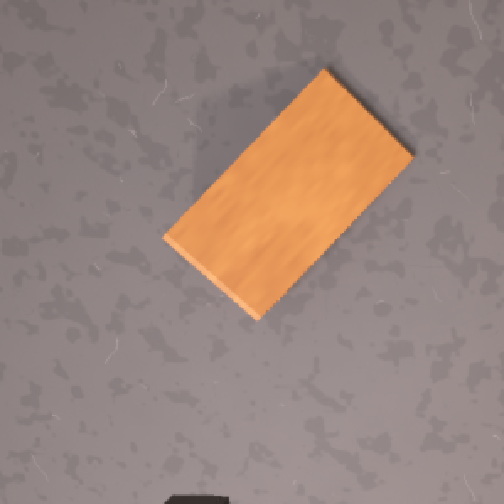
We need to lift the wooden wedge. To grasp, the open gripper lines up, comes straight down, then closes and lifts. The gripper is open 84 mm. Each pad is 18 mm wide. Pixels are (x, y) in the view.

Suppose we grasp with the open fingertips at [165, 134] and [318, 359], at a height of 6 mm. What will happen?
It's held firmly, and lifts cleanly.
